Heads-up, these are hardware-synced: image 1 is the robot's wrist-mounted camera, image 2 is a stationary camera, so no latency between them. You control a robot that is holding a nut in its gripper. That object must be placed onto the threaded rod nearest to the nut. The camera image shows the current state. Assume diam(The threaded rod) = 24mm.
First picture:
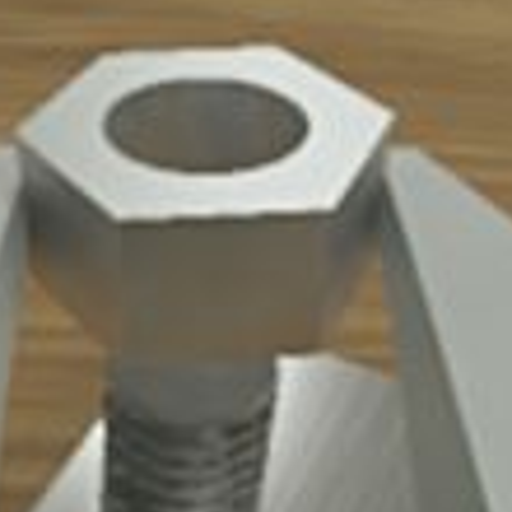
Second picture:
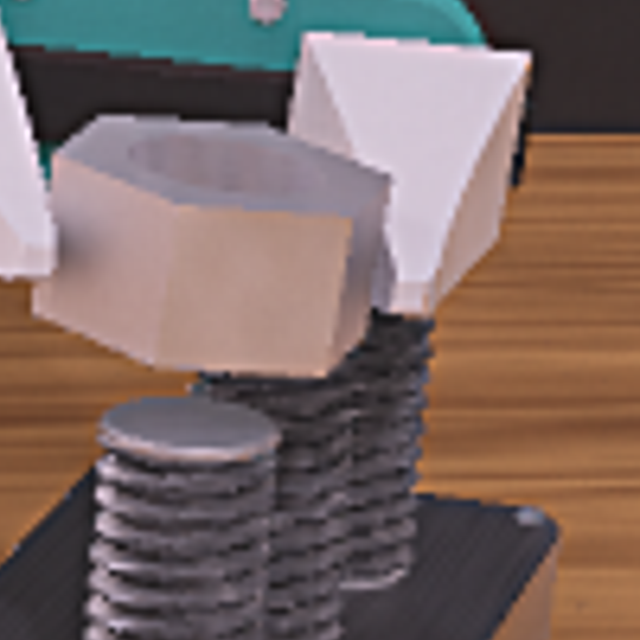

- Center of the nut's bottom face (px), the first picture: (205, 265)
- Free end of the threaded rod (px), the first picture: (194, 360)
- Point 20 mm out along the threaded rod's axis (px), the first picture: (207, 235)
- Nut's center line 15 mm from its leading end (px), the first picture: (206, 162)
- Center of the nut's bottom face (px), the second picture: (199, 324)
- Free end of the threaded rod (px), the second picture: (190, 422)
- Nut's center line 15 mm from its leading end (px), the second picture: (218, 207)
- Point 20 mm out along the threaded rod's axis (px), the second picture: (202, 267)
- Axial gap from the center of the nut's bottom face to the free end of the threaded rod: 13.5 mm
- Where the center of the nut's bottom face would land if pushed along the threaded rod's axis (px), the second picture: (191, 428)
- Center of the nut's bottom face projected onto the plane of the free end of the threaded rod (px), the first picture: (196, 347)

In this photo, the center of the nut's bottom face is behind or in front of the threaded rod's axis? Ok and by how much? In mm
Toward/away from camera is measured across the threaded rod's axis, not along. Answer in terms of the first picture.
2.6 mm behind

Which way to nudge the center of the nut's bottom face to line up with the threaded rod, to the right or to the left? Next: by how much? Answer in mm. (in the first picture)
0.1 mm left

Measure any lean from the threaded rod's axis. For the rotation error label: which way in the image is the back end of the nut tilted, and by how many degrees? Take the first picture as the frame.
Left, 5°
